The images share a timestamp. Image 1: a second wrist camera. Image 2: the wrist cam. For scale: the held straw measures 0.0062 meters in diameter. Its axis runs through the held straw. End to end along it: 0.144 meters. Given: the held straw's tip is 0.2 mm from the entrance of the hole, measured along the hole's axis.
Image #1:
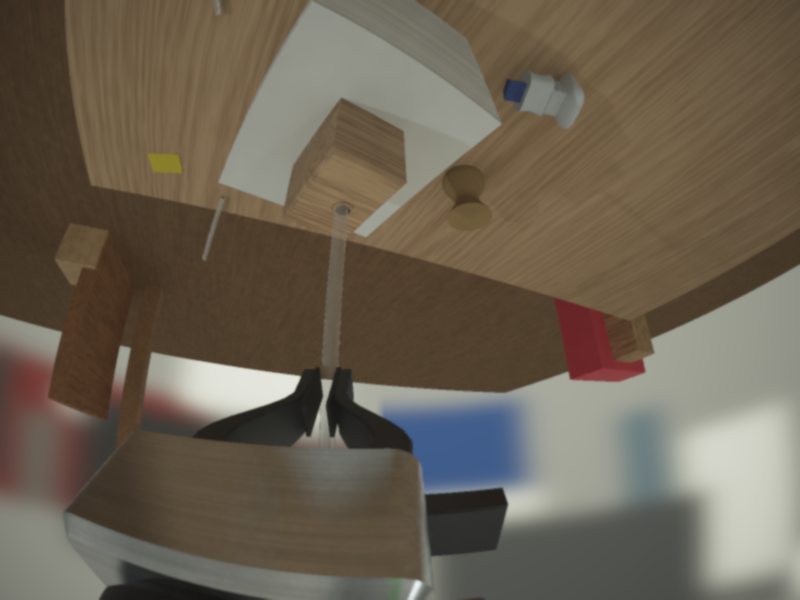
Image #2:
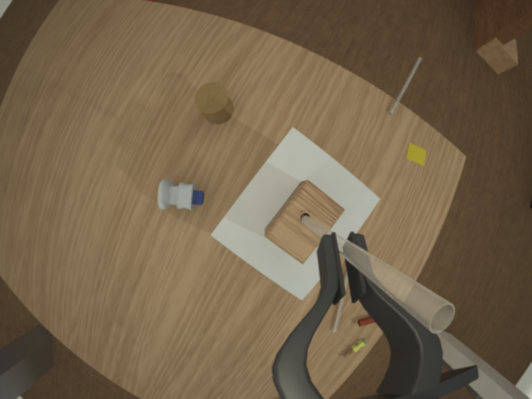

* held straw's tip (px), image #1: (341, 209)
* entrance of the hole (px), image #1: (342, 210)
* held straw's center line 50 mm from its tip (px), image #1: (333, 307)
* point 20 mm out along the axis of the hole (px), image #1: (339, 245)
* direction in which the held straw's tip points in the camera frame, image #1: [-0.02, -0.90, 0.44]
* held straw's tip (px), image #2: (305, 219)
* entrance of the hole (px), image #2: (305, 217)
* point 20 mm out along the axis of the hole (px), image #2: (310, 221)
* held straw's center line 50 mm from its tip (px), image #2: (321, 231)
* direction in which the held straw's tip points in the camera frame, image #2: [-0.01, -0.04, 1.00]
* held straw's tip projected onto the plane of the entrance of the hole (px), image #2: (305, 219)
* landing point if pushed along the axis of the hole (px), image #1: (341, 208)
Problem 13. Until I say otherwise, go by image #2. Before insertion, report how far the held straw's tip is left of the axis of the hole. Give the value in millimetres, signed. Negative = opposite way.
0
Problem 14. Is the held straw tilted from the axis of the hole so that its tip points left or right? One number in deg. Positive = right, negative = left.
-1
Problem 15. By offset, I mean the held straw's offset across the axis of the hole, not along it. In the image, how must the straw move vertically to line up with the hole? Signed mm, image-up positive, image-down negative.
+1 mm
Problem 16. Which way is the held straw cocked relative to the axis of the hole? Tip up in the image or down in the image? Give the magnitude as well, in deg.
0°
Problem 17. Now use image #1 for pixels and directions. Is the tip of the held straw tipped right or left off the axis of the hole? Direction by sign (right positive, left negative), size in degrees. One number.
1
